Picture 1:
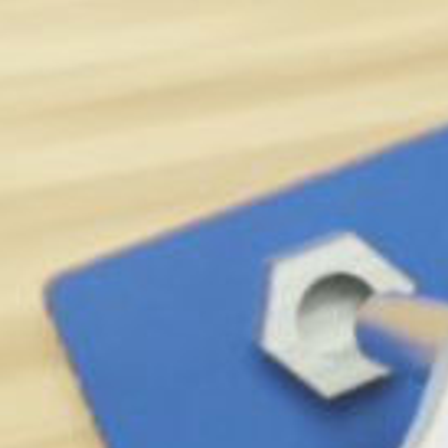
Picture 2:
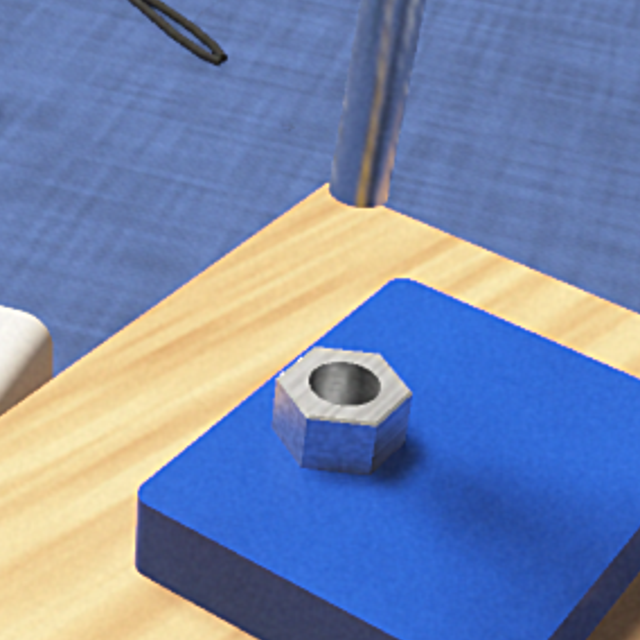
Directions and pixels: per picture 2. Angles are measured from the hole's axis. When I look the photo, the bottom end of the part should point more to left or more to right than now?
right

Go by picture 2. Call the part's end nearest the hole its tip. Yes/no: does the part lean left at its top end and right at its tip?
no

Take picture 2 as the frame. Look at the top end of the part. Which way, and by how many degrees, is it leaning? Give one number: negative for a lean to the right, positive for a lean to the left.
-3°

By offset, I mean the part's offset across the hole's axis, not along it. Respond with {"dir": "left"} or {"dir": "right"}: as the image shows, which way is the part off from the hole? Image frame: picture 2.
{"dir": "left"}

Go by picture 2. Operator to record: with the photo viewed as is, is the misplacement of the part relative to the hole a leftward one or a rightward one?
Leftward

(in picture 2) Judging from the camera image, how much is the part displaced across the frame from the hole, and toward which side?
1.6 mm toward the left
